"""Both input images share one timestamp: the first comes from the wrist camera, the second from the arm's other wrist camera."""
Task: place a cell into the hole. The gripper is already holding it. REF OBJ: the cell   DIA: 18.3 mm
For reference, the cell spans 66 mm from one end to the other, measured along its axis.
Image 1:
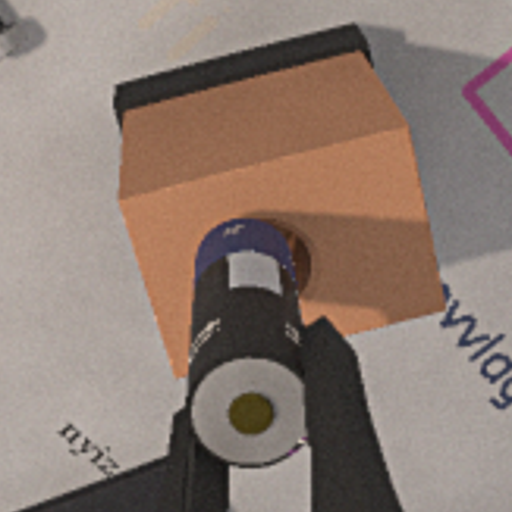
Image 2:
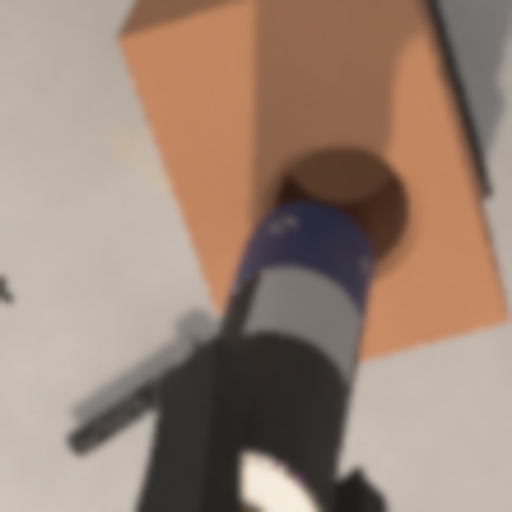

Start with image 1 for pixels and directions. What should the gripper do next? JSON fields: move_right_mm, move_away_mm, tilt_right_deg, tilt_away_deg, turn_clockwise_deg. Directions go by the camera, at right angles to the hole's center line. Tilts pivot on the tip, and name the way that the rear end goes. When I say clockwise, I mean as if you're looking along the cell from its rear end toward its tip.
{"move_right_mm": 3.5, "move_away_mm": 5.6, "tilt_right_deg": 2, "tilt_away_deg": 6, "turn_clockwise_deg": 0}
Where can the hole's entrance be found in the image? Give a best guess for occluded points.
(263, 271)
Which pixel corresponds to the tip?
(243, 263)
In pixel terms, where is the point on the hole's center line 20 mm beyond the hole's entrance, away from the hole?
(273, 317)
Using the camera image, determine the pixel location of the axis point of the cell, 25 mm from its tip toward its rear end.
(246, 310)
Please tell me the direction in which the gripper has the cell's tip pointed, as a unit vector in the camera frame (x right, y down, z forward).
[-0.01, -0.37, 0.93]
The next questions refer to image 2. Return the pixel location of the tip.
(308, 262)
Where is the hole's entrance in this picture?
(342, 214)
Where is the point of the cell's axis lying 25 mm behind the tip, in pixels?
(286, 347)
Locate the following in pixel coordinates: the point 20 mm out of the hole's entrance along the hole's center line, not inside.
(342, 267)
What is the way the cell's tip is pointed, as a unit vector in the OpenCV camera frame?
[0.15, -0.48, 0.86]
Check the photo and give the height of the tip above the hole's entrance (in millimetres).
6.7
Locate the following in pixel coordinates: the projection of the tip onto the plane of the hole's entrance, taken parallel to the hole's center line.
(309, 244)
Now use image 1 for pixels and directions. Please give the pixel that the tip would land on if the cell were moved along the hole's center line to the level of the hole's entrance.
(241, 249)
